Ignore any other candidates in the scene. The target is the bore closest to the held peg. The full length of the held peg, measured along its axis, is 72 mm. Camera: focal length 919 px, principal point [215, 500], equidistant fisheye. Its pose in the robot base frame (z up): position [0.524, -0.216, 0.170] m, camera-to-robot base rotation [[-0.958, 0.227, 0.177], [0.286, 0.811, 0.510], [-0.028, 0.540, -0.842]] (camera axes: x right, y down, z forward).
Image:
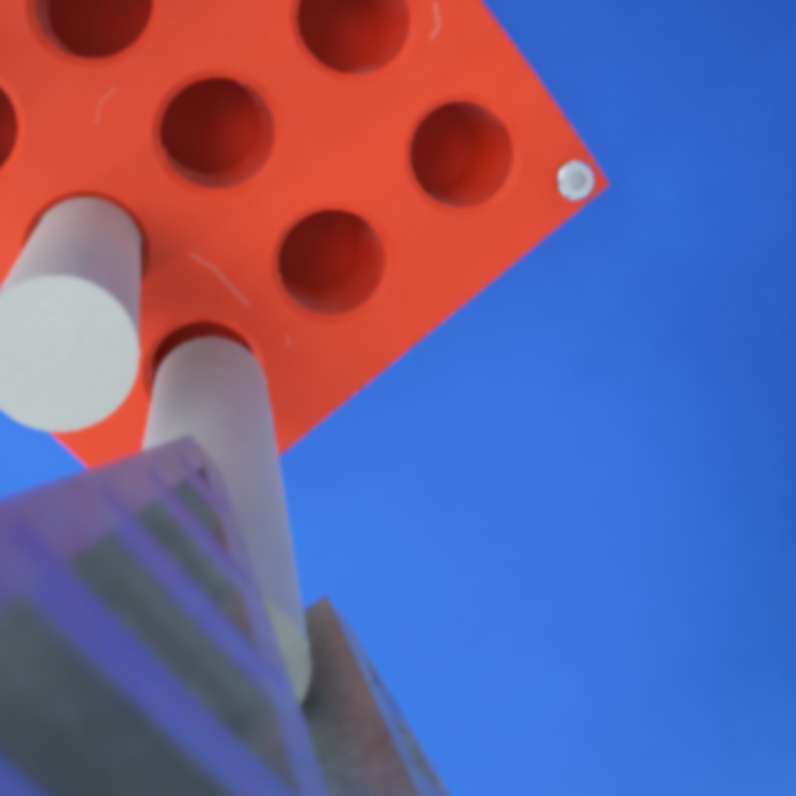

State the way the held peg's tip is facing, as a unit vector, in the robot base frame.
[0.06, 0.11, -0.99]

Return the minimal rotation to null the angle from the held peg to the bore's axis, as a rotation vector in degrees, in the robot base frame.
[-3, -3, -1]

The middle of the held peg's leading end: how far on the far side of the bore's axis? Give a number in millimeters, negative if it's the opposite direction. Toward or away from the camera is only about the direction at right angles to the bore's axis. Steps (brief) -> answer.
Tip at [210, 391], bore at [203, 374]
Gap along the axis ≈ 10.2 mm
Pushed straight in, it lands at [206, 369]
Its miss has a component of 4.7 px toward the camera
Scale that way ≈ 5.7 px/mm
Offset = 4.7 / 5.7 = 0.8 mm
Answer: -0.8

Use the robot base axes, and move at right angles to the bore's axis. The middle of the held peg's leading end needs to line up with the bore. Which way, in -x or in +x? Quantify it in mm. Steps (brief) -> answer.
Move right ≈ -0.6 mm, along [-0.99, 0.12, -0.11]
Move away from the camera ≈ 0.8 mm, along [0.12, 0.99, 0.07]
x: -0.6 × -0.99 + 0.8 × 0.12 = 0.7 mm
Answer: +x, 0.7 mm

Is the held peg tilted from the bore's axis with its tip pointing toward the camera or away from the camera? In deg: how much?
away, 2°

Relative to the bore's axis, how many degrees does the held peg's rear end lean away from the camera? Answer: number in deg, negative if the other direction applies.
-2

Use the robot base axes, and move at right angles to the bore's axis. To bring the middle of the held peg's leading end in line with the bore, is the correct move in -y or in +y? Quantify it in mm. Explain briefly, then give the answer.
Move right ≈ -0.6 mm, along [-0.99, 0.12, -0.11]
Move away from the camera ≈ 0.8 mm, along [0.12, 0.99, 0.07]
y: -0.6 × 0.12 + 0.8 × 0.99 = 0.7 mm
Answer: +y, 0.7 mm

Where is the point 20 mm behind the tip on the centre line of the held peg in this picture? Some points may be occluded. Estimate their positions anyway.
[210, 439]

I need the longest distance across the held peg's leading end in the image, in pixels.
112 px

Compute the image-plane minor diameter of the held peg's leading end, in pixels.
105 px

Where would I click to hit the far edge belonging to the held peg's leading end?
[220, 442]

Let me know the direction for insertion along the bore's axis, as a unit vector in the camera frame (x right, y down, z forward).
[-0.07, -0.46, 0.88]

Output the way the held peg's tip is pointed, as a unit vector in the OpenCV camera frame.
[0.00, -0.44, 0.90]

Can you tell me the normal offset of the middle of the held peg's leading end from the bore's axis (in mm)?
1.0 mm
